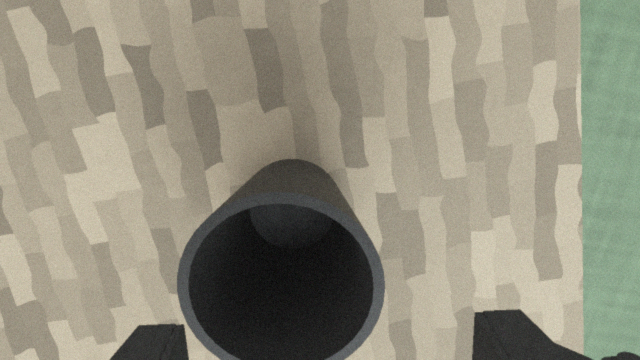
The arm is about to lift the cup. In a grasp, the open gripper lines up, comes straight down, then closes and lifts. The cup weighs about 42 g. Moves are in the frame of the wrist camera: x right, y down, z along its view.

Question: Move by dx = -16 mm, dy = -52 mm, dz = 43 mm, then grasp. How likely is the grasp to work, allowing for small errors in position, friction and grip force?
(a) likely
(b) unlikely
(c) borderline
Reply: b
